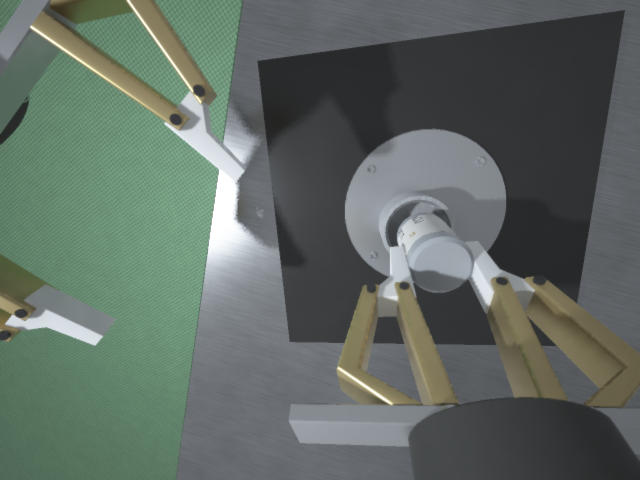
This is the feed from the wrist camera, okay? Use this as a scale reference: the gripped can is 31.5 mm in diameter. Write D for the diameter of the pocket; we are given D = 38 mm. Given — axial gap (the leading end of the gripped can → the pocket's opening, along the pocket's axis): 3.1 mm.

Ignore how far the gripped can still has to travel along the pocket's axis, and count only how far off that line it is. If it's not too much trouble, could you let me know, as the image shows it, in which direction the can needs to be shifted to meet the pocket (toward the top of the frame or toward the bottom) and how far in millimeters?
Toward the top of the frame, 1.6 mm

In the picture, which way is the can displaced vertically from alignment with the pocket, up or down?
Down

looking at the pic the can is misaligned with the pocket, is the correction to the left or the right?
to the left

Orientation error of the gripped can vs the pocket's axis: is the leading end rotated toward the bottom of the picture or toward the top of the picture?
up

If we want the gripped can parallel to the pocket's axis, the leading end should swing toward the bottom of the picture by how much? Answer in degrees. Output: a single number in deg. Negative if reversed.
6

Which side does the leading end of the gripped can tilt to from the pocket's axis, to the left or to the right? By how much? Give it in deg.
1° left

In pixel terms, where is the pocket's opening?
(417, 231)

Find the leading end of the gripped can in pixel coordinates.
(421, 234)

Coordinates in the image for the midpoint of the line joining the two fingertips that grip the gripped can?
(432, 254)

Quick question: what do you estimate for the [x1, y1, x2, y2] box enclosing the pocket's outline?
[388, 202, 447, 258]

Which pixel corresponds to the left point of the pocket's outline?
(388, 230)

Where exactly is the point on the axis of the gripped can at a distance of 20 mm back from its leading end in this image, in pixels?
(428, 246)

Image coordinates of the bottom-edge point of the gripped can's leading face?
(418, 254)

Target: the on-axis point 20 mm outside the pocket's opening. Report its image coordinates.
(424, 238)

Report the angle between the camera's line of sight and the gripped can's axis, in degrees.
24

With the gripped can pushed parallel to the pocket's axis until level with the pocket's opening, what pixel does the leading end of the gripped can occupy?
(420, 233)
